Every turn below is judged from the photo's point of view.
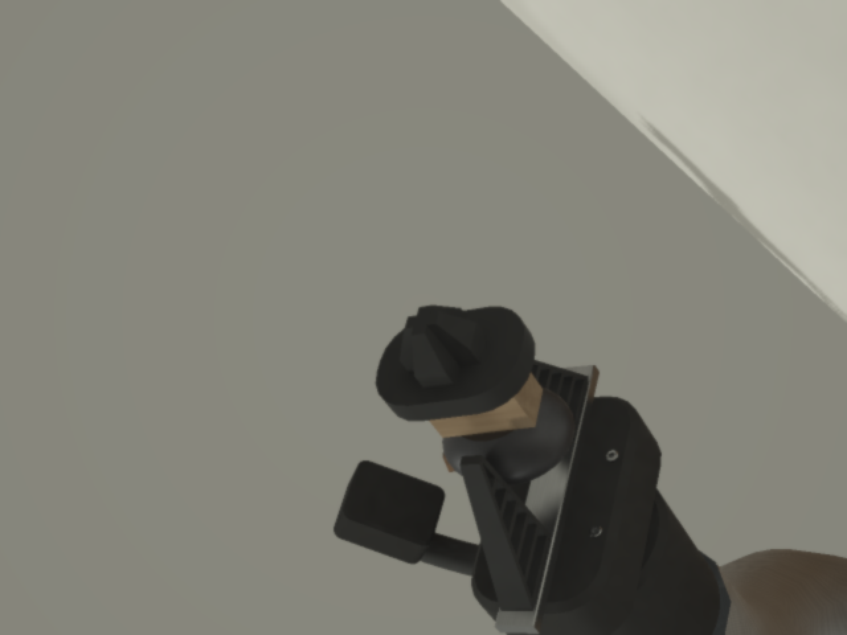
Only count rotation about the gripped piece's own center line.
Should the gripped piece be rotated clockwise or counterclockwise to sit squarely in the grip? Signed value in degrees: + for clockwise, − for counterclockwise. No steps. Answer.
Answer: +2.9
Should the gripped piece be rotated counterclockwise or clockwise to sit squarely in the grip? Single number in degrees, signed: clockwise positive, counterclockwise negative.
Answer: +2.9
